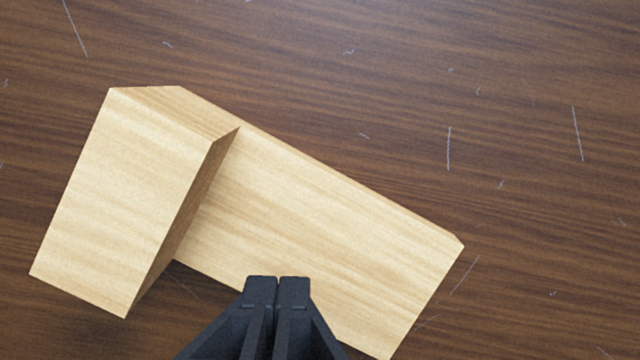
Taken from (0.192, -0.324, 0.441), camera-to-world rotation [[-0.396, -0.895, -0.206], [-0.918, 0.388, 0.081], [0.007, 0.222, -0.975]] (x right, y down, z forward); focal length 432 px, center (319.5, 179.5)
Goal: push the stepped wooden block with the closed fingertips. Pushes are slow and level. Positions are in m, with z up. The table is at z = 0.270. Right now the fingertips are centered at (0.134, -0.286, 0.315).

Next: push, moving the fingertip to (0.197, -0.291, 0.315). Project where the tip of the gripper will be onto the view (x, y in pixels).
(206, 111)

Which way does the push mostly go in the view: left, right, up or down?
up

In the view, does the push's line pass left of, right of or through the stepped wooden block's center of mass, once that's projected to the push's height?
Right of it

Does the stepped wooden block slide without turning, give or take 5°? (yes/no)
no
